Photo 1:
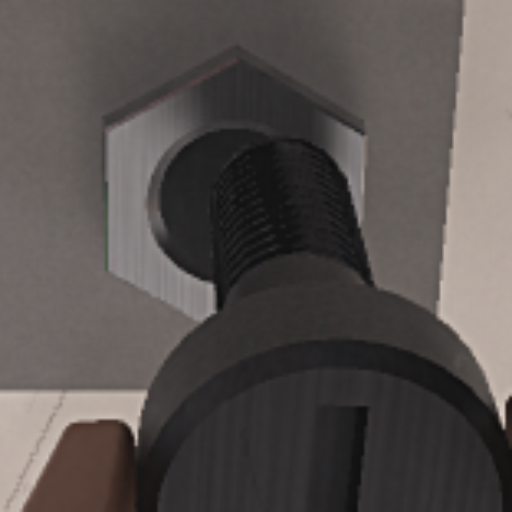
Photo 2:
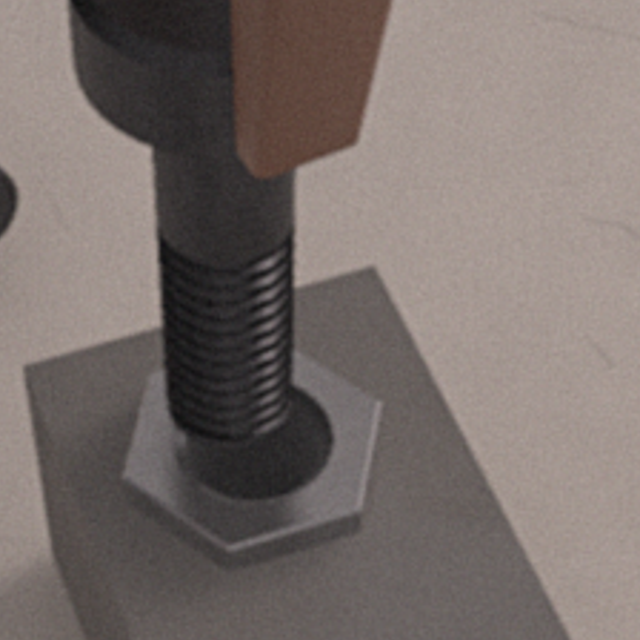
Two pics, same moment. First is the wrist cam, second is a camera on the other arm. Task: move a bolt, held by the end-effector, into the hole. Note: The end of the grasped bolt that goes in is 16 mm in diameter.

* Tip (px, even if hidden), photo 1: (279, 200)
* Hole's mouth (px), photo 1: (234, 204)
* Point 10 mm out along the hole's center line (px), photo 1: (238, 239)
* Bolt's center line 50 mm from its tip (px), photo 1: (313, 418)
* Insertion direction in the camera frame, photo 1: [-0.08, -0.48, 0.87]
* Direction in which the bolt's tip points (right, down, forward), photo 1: [-0.07, -0.49, 0.87]
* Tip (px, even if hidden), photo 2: (229, 401)
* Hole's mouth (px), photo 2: (253, 438)
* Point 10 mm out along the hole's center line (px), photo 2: (251, 385)
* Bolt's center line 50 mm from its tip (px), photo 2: (222, 88)
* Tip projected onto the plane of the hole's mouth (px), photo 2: (229, 412)
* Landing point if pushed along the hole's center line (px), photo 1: (278, 194)
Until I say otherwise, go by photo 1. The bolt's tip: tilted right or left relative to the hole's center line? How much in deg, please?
0°
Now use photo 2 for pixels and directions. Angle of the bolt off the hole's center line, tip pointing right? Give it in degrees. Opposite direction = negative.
-1
